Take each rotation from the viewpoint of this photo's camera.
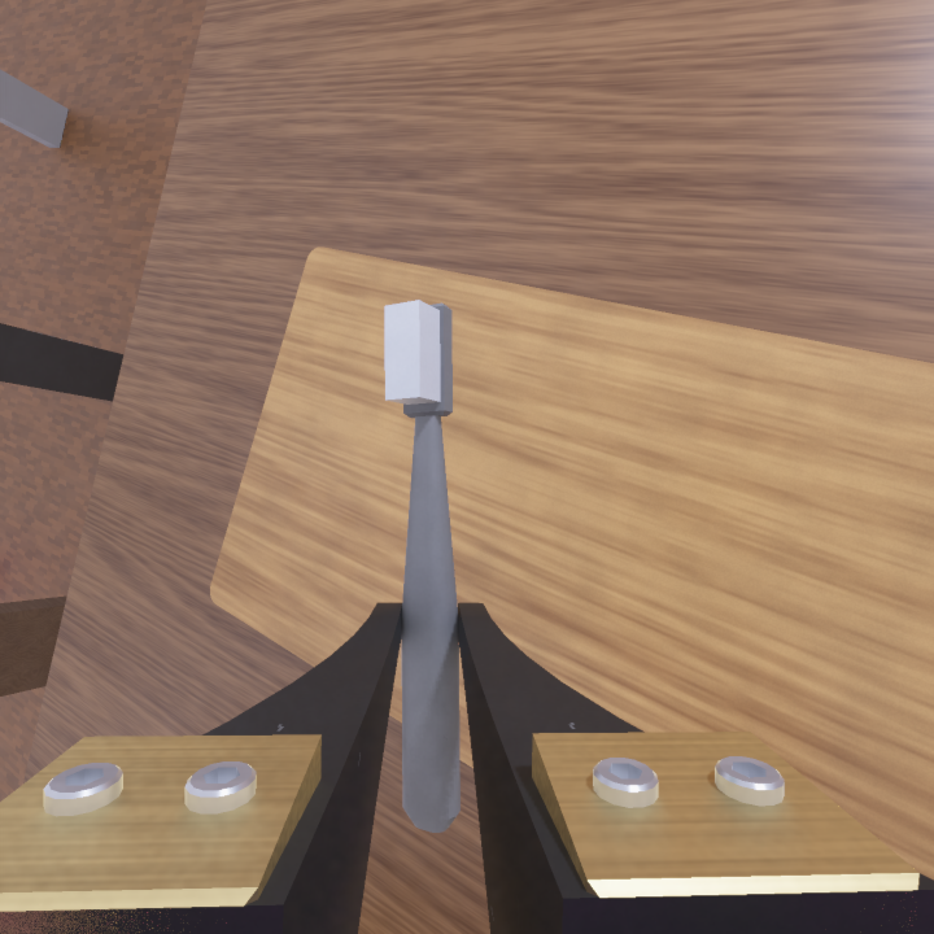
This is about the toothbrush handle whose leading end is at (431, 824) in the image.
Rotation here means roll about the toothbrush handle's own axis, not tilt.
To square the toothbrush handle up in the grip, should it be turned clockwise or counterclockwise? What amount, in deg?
counterclockwise, 30°
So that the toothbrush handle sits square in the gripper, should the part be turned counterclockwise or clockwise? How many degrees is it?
counterclockwise, 30°
